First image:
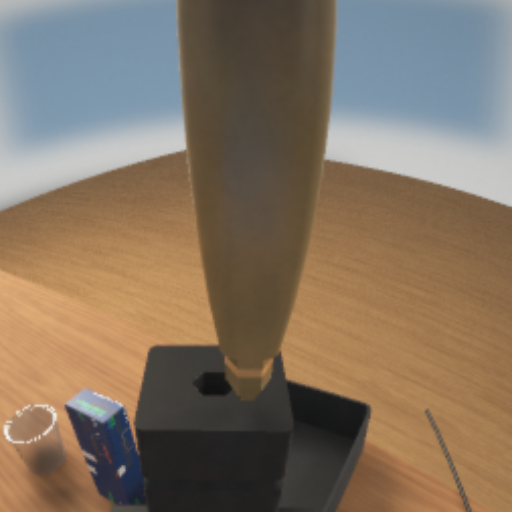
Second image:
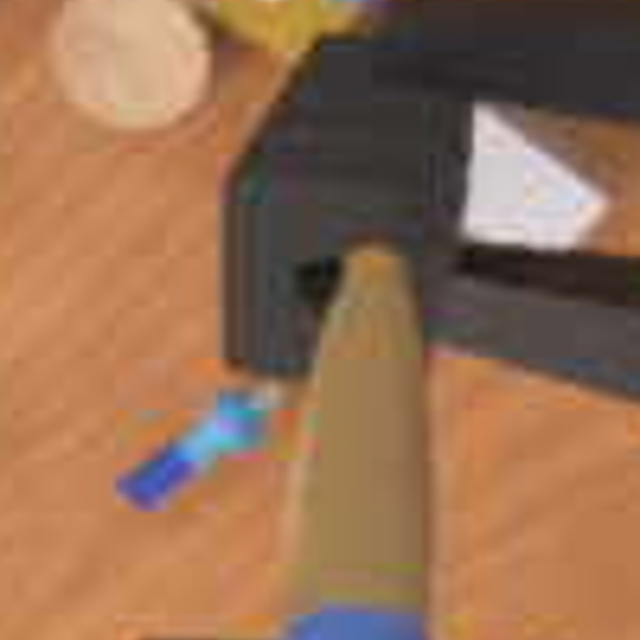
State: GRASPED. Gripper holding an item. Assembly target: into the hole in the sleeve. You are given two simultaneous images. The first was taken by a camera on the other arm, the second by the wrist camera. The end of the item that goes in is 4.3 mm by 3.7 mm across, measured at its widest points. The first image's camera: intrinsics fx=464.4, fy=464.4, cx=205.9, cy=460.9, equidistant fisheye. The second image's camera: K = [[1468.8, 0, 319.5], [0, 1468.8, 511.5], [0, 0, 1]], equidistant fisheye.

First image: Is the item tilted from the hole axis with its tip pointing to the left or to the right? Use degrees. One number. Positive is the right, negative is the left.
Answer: 1
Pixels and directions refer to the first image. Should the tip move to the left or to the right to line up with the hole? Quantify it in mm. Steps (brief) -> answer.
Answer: Tip at (247, 393), hole at (214, 382)
Gap along the axis ≈ 1.5 mm
Pushed straight in, it lands at (246, 404)
Its miss has a component of 33.1 px to the right
Scale that way ≈ 9.91 px/mm
Offset = 33.1 / 9.91 = 3.3 mm
So: left, 3.3 mm
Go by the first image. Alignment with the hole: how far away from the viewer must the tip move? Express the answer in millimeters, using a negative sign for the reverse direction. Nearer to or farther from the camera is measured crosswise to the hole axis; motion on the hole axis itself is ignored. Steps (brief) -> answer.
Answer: The first image: tip at (247, 393), hole at (214, 382)
The second image: tip at (376, 257), hole at (326, 286)
Let g be the gap along the axis, d the offset away from the first image's camera, and s the offset to the right in the first image
s ≈ 3.3 mm
In the first image it looks -0.9 mm out along the axis: 0.79 g + 0.61 d - 0.03 s = -0.9
In the second image it looks 2.3 mm across the axis (right is positive): -0.97 d - 0.26 s = 2.3
Solving: g = 1.5 mm, d = -3.3 mm
So: 3.3
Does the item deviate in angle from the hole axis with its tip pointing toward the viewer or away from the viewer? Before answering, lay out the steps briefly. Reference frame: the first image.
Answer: If it were straight, the item would be seen about 52° from end-on
It's seen about 45° from end-on
Its tail end leans 52 - 45 = 7° toward the viewer, so its tip points away from the viewer
So: away
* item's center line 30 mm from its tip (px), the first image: (256, 53)
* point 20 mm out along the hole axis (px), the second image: (264, 443)
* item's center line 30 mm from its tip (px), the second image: (360, 543)
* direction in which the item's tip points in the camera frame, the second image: [0.06, -0.60, 0.80]
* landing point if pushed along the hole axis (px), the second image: (379, 248)
